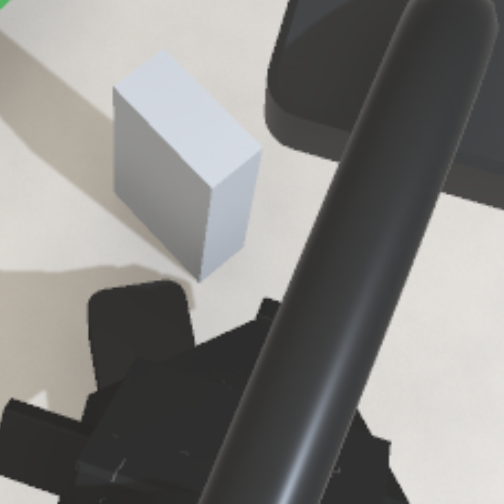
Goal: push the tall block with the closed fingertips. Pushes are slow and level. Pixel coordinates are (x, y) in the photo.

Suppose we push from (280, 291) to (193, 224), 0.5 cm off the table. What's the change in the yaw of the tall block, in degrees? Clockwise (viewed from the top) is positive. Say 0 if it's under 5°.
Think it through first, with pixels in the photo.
In the photo, it goes mostly left.
The center of mass is at (182, 171). Projected to the push's height, it's at (178, 213).
The push's line passes through the center of mass.
Pushing left, through the center of mass, slides it with almost no turn.
Answer: 0
